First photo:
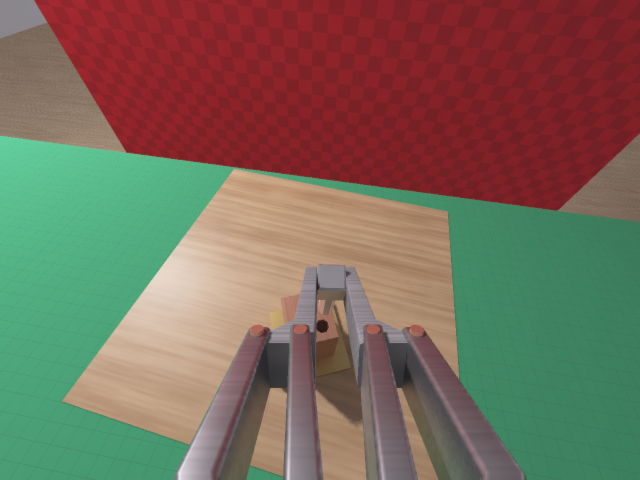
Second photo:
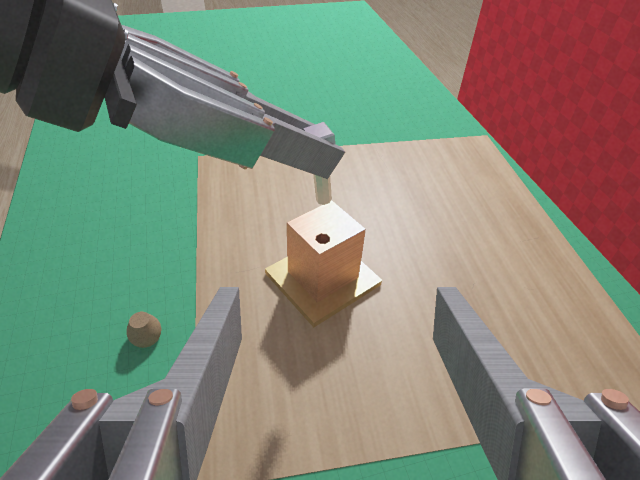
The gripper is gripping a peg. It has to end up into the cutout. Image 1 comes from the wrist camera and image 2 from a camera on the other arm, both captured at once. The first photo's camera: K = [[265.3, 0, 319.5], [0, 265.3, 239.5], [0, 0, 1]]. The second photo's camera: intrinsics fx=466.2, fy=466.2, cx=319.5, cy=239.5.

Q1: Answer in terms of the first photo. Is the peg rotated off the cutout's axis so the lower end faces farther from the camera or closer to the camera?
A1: farther
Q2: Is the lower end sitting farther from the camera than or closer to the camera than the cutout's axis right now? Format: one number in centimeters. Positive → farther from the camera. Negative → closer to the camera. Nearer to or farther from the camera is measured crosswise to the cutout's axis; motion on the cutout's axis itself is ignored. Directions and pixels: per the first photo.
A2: -0.1
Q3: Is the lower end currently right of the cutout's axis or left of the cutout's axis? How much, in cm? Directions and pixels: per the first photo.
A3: 0.0 cm
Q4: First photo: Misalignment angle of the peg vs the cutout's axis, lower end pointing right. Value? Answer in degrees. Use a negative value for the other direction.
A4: -1
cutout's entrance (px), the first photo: (322, 326)
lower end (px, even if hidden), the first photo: (325, 308)
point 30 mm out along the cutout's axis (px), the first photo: (324, 310)
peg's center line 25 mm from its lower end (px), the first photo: (328, 295)
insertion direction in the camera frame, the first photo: [-0.04, 0.62, 0.79]
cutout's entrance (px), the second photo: (322, 238)
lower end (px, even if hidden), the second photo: (324, 200)
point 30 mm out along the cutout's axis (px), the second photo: (324, 206)
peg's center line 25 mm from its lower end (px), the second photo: (321, 170)
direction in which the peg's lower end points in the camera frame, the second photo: [0.07, 0.66, 0.74]
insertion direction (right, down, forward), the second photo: [-0.03, 0.70, 0.71]
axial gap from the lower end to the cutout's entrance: 3.6 cm
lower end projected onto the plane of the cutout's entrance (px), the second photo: (322, 239)
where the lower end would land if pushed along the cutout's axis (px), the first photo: (322, 326)
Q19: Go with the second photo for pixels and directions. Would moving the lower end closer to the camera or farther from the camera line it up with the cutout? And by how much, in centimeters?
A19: 0.1 cm farther
